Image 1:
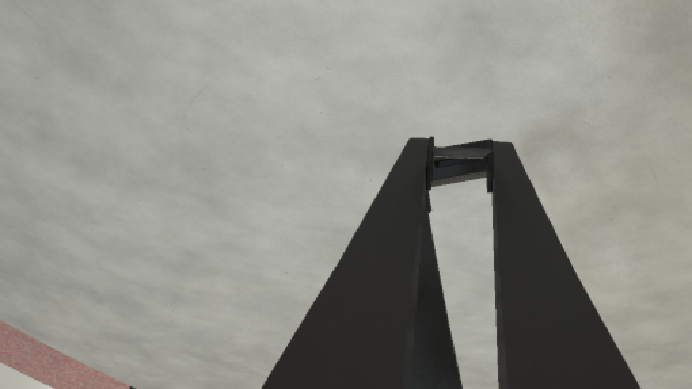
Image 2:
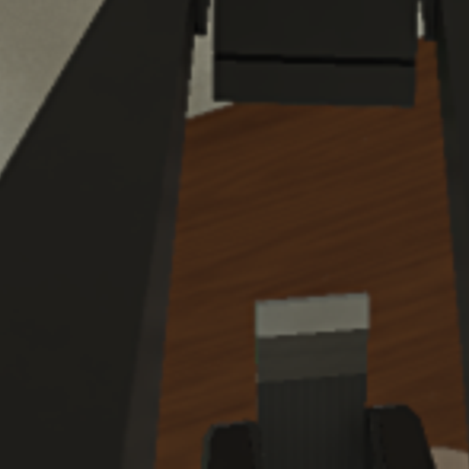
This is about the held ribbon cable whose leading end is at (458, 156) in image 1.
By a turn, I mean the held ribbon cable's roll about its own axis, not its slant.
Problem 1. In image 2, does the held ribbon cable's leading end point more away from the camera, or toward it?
toward
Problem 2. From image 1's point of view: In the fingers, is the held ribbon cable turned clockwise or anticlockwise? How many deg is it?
anticlockwise, 0.9°
